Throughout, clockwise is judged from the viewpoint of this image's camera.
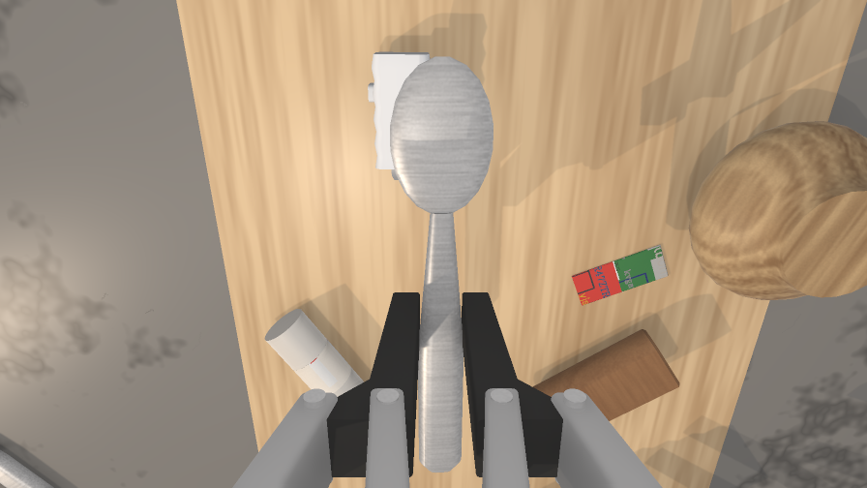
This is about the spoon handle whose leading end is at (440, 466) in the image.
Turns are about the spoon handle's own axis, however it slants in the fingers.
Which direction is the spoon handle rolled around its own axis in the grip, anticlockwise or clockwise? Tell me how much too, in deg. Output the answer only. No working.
anticlockwise, 4°
